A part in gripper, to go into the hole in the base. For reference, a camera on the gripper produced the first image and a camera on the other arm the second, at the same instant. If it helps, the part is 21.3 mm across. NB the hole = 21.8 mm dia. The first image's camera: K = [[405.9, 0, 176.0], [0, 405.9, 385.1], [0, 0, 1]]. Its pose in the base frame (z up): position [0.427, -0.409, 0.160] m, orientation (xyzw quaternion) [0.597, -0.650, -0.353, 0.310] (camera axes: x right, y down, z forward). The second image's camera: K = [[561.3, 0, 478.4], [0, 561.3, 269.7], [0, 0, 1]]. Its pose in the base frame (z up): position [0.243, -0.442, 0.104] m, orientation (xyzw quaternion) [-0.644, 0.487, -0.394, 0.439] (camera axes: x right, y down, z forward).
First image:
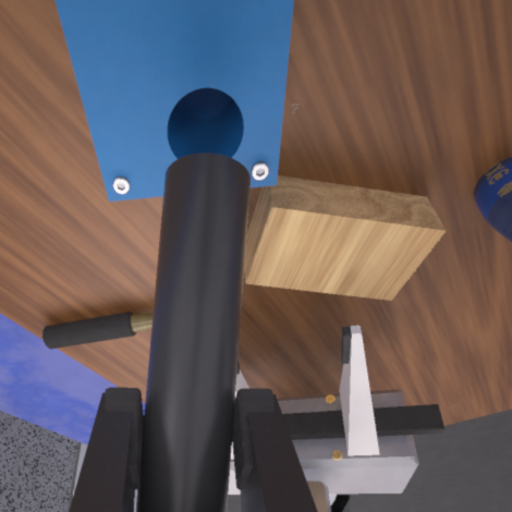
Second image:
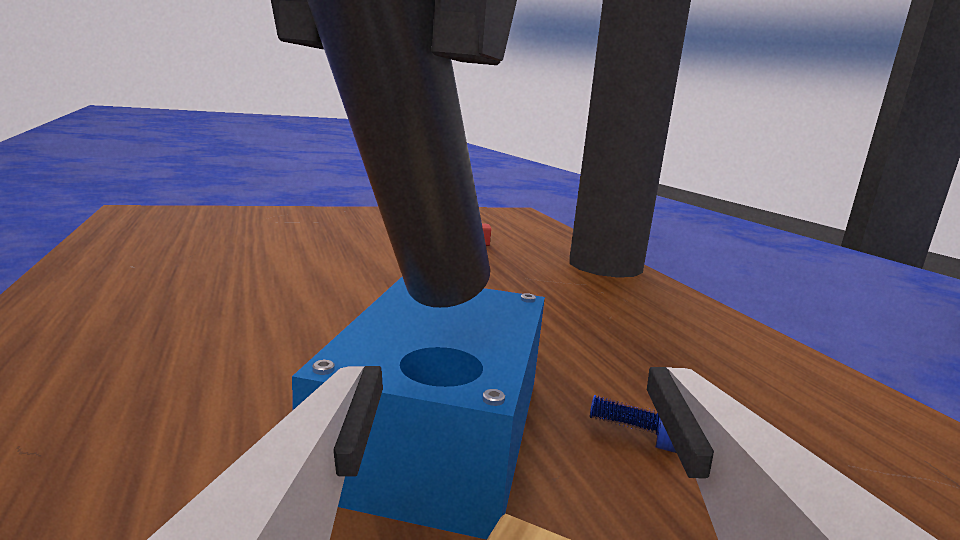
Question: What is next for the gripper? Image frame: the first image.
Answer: Swing the part's rear end 7° right and 29° to the near side, pivoting on its tip. Then slide it straight in.
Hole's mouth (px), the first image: [205, 132]
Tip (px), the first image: [207, 180]
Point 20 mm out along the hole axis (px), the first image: [206, 169]
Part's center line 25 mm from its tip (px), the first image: [199, 278]
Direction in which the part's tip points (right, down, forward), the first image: [0.08, -0.99, 0.07]
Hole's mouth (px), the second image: [441, 365]
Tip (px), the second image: [447, 275]
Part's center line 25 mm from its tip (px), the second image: [426, 194]
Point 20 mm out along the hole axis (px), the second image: [446, 293]
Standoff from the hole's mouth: 25.0 mm
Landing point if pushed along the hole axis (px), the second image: [441, 365]
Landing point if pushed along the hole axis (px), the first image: [205, 132]

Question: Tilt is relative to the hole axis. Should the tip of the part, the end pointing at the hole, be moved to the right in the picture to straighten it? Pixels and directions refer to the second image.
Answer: No

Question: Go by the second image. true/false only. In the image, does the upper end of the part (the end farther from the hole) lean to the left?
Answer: true
